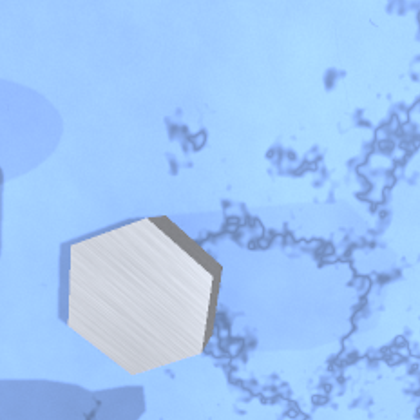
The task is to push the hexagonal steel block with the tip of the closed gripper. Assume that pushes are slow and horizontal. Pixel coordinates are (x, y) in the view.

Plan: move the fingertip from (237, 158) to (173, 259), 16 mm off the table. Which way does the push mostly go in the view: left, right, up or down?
down

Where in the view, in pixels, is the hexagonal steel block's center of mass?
(149, 294)

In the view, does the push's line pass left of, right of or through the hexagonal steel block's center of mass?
Through it

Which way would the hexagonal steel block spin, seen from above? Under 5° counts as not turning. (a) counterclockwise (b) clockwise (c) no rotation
c
